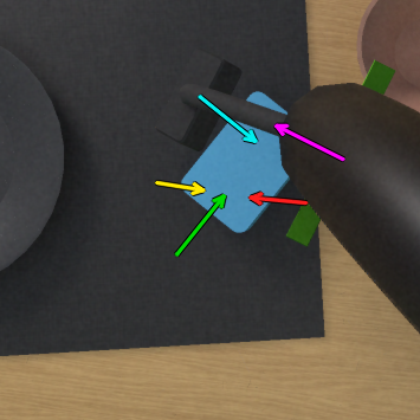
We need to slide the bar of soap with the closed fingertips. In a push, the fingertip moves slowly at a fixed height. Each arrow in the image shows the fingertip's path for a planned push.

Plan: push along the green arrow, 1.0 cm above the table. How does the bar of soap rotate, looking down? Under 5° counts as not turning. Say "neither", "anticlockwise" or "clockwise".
neither
